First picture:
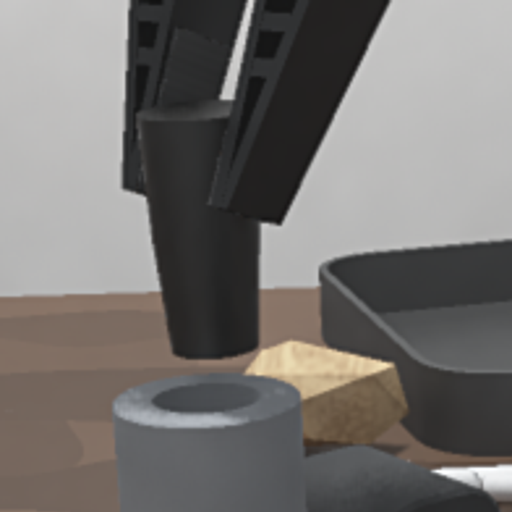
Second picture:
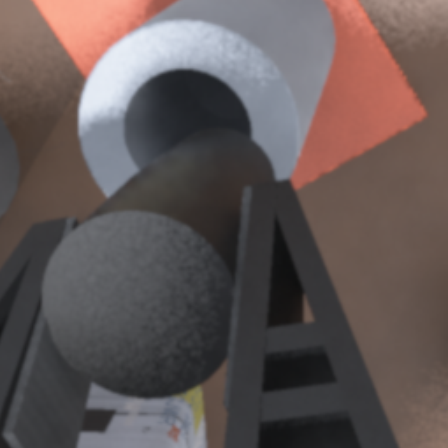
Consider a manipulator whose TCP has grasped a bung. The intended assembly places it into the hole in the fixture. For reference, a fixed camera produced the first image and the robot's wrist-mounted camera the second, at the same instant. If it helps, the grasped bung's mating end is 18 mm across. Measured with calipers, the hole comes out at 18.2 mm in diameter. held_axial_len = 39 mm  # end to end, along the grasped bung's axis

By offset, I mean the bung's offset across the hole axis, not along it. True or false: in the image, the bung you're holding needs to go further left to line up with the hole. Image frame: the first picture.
True
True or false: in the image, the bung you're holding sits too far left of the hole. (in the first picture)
False
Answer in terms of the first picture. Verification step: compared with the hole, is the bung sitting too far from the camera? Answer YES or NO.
YES
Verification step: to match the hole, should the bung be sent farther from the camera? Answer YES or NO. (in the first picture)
NO
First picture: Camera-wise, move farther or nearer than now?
Nearer
